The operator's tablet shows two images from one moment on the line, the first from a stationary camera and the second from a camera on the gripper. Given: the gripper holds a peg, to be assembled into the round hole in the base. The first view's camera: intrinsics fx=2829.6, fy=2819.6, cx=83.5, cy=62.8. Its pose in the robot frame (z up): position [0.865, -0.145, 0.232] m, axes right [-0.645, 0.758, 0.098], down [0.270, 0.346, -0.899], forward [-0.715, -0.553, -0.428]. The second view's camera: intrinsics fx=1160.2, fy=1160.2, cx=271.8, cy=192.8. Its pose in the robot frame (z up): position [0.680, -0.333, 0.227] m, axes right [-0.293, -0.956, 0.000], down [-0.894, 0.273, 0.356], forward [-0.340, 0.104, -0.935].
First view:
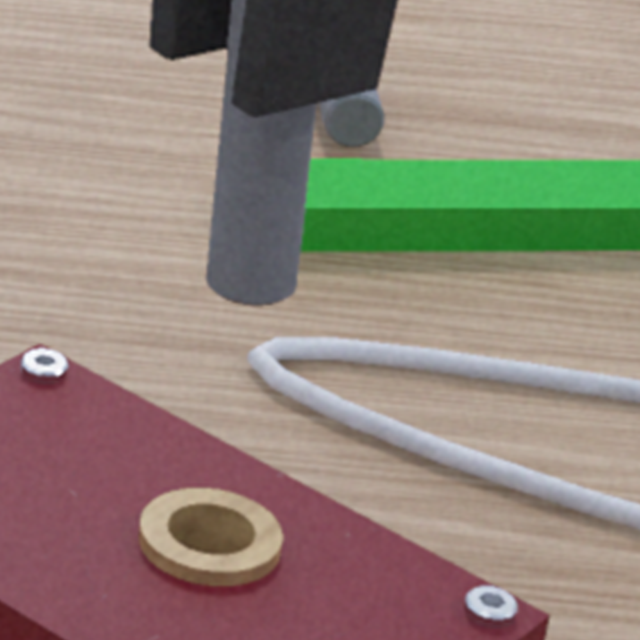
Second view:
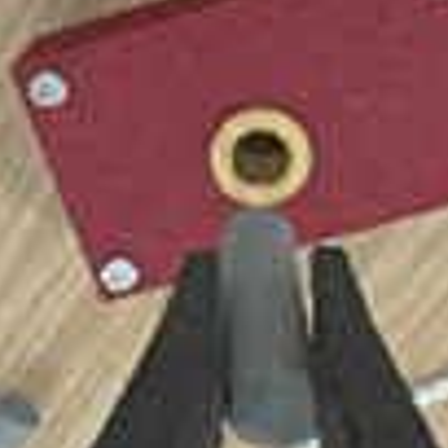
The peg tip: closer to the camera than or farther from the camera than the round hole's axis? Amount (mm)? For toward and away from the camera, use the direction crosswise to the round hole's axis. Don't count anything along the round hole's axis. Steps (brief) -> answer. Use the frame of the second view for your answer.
The second view: tip at (257, 238), round hole at (260, 158)
The first view: tip at (250, 287), round hole at (211, 528)
Let g be the gap along the axis, d the offset away from the second view's camera, and s the offset to the right in the second view
s ≈ -0.1 mm
In the second view it looks 12.3 mm out along the axis: 0.33 g + 0.94 d = 12.3
In the first view it looks 29.6 mm out along the axis: 0.83 g + 0.35 d + 0.45 s = 29.6
Solving: g = 35.4 mm, d = 0.6 mm
Answer: 0.6 mm farther

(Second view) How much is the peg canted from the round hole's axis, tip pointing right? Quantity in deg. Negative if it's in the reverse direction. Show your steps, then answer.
Tip at (257, 238)
50 mm back along its center line: (273, 406)
If it were straight, that would be at (252, 409)
The difference has a component of 20.5 px right
At about 8.74 px/mm, that's 20.5 / 8.74 = 2.3 mm
Its rear end leans asin(2.3 / 50) = 3° that way, so its tip points left
Answer: -3

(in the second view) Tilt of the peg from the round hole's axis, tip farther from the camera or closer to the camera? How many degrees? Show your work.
If it were straight, the peg would be seen about 23° from end-on
It's seen about 23° from end-on
Its rear end leans 23 - 23 = 0°
Answer: 0°
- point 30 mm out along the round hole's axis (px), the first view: (240, 326)
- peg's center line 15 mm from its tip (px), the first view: (261, 176)
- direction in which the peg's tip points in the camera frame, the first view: [-0.07, 0.92, 0.40]
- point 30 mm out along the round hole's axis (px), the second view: (258, 220)
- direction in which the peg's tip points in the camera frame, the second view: [-0.05, -0.35, 0.94]
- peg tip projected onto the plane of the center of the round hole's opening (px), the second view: (260, 162)
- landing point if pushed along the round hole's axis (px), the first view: (216, 528)
